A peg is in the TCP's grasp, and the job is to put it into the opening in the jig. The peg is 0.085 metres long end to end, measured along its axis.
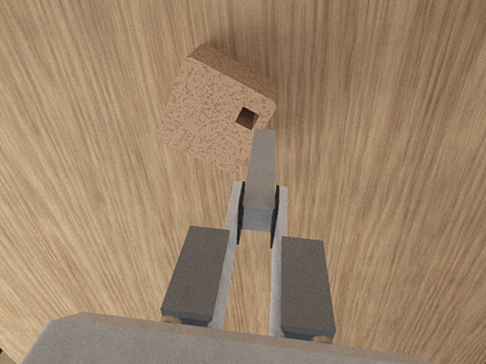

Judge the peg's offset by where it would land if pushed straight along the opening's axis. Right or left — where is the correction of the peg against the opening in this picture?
Left
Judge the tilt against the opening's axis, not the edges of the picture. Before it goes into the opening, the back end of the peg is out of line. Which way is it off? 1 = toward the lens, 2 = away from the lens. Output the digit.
1
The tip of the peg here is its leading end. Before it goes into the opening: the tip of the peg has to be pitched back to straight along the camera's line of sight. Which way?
Toward the lens
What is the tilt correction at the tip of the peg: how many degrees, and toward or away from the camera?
4° toward the camera
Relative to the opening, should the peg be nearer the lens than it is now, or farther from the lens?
Nearer
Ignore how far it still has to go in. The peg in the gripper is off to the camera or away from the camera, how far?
Away from the camera, 2.6 mm.
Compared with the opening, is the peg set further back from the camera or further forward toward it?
Further back
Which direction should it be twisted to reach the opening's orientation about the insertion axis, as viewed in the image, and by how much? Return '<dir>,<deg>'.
clockwise,24
